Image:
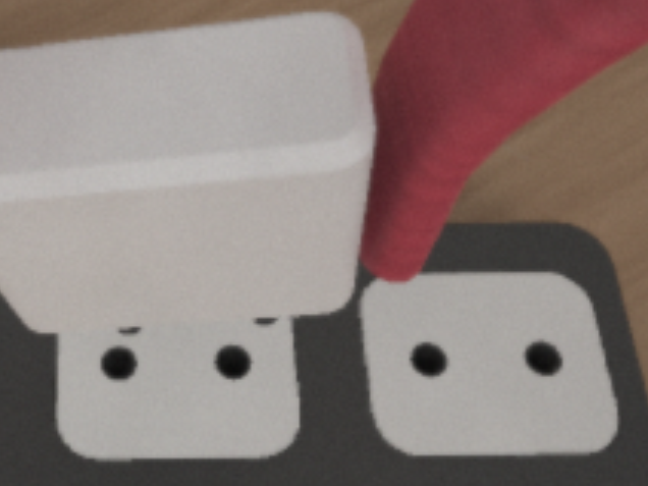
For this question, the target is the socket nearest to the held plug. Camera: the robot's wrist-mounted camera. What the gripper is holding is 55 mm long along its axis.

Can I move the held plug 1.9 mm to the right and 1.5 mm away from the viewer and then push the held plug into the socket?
No. That move goes the wrong way. Tilt the held plug's tail end 9° to the right and 3° away from the viewer, pivoting on its tip. Shift the held plug 1.9 mm to the left and 1.5 mm away from the viewer. Then push it straight in.
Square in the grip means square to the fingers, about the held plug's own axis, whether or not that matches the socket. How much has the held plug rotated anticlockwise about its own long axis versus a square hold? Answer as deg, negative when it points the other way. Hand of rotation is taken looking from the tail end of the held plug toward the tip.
0
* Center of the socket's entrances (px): [175, 362]
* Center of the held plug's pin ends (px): [196, 317]
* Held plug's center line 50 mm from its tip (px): [142, 128]
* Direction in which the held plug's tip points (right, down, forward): [0.18, 0.40, 0.90]
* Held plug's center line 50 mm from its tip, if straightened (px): [234, 116]
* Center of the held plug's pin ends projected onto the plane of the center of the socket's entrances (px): [185, 373]
